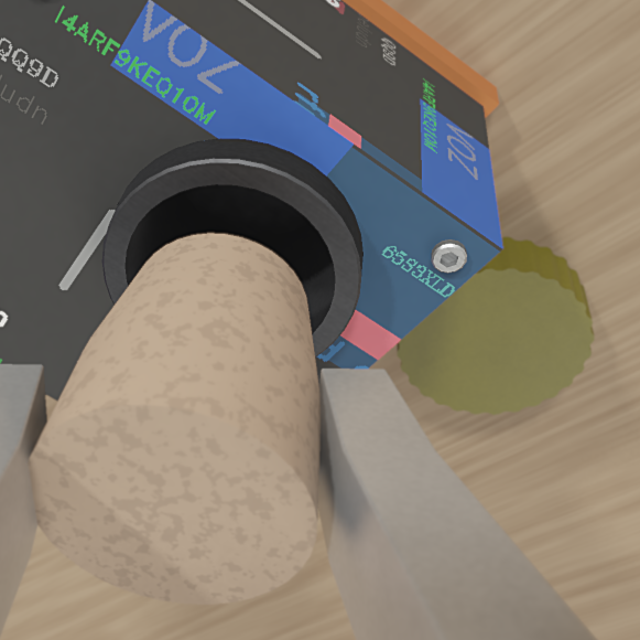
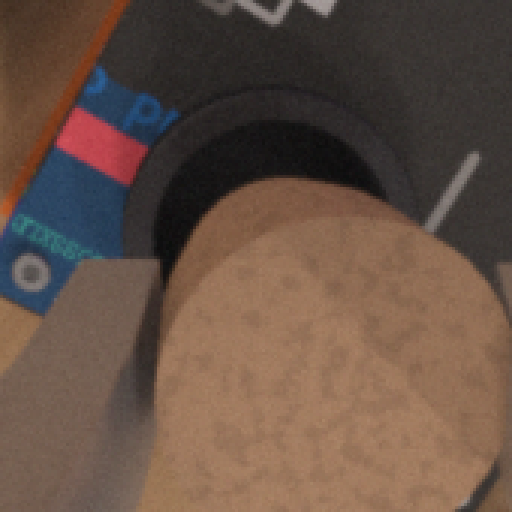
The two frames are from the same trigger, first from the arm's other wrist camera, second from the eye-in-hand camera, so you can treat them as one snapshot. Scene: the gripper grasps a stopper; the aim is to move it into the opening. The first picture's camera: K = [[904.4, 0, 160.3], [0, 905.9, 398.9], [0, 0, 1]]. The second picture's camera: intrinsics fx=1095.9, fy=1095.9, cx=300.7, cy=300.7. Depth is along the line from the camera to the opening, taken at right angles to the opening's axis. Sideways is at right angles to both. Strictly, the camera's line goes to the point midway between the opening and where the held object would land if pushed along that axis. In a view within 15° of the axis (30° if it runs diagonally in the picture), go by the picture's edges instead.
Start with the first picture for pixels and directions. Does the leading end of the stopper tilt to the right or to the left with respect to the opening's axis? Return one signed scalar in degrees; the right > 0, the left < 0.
0.0

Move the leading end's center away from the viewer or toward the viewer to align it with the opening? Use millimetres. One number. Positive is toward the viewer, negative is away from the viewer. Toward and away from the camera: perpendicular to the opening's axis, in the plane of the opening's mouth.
-2.0

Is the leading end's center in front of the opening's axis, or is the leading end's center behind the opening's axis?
In front
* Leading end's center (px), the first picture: (219, 309)
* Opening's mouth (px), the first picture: (228, 279)
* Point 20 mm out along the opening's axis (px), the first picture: (207, 361)
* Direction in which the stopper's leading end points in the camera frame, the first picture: [0.20, -0.66, 0.72]
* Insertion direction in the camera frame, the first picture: [0.20, -0.66, 0.72]
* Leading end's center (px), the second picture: (283, 278)
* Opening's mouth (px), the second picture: (274, 242)
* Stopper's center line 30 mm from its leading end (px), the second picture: (322, 359)
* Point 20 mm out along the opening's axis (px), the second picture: (296, 284)
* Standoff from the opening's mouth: 10.5 mm
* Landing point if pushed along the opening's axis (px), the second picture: (273, 256)
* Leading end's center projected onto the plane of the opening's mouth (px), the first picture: (229, 269)
